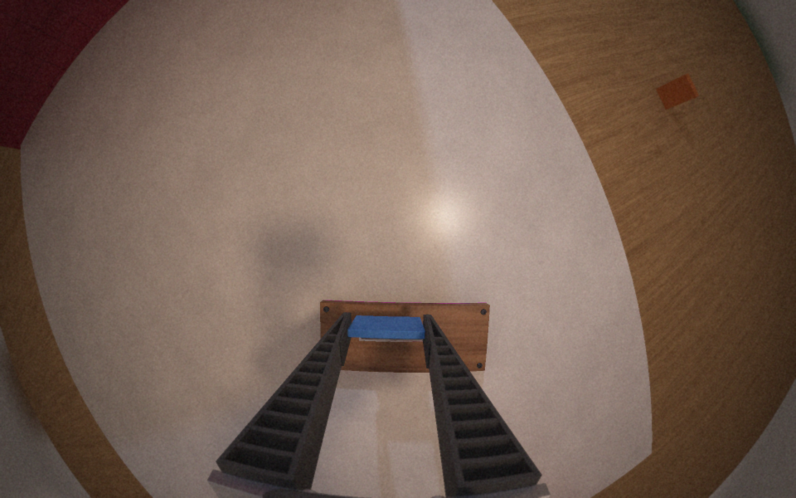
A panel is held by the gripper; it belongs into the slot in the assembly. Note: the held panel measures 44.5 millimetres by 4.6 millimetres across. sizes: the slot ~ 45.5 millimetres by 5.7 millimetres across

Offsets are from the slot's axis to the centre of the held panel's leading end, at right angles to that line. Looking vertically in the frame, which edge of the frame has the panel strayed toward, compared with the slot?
The top edge
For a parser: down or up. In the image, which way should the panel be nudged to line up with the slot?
down
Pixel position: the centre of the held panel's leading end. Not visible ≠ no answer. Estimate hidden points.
(388, 319)
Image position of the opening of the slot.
(391, 336)
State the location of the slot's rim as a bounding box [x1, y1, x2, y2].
[360, 331, 422, 340]
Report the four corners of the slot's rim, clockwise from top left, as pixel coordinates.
(360, 331), (422, 333), (421, 340), (360, 338)
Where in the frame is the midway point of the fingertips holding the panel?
(387, 325)
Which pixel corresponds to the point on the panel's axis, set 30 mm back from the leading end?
(386, 330)
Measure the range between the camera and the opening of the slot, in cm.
22.8 cm
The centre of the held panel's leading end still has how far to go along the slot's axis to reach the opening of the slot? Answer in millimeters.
Can't tell exactly from this far: probably 0 to 17 mm. A closer look would settle it.
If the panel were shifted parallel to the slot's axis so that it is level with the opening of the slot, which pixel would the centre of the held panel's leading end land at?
(388, 316)
